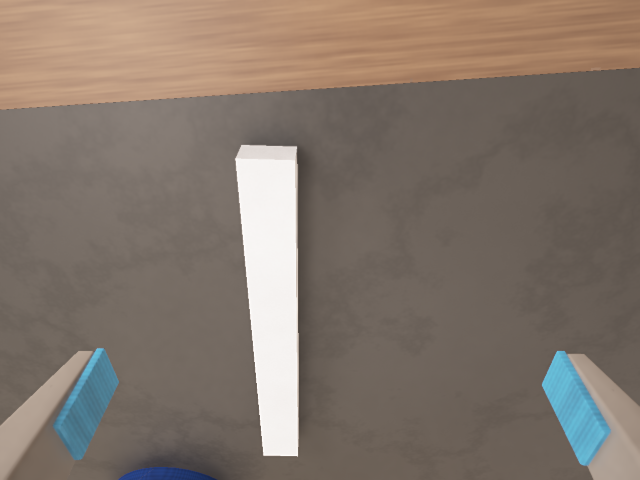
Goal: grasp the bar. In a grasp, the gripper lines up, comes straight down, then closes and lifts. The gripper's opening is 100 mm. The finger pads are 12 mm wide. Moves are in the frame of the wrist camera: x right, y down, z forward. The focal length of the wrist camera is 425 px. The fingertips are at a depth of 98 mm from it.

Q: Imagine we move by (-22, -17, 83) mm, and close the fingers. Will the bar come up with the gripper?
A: Yes

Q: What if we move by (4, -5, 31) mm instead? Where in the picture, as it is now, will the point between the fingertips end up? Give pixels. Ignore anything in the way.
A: (340, 317)

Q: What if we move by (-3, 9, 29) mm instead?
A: (317, 366)

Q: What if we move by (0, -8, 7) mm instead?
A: (327, 325)

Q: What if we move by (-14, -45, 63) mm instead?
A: (287, 196)
